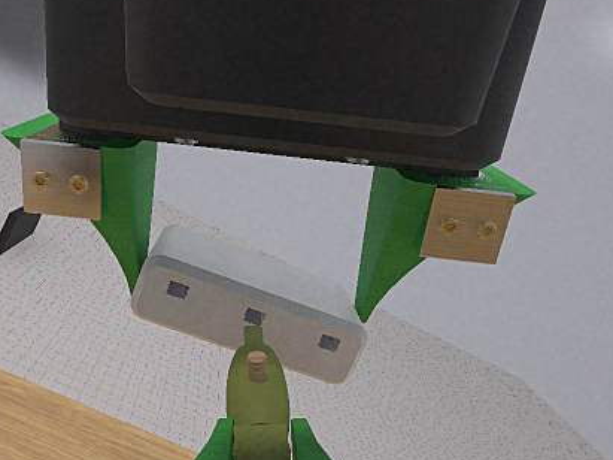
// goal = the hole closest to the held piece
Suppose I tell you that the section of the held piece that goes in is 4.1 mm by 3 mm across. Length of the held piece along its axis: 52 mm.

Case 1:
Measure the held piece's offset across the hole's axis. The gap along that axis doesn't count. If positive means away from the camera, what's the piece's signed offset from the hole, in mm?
+1.3 mm
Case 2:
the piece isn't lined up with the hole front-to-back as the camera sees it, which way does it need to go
forward, toward the camera
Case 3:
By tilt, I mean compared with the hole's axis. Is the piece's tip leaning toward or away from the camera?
It's leaning toward the camera.
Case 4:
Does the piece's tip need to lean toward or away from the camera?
It needs to lean away from the camera.
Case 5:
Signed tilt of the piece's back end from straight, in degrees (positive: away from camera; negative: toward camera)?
+2°
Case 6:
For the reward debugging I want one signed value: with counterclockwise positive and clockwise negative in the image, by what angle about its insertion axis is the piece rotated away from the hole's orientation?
22°
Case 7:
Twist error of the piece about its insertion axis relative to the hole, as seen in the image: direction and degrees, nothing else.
counterclockwise 22°
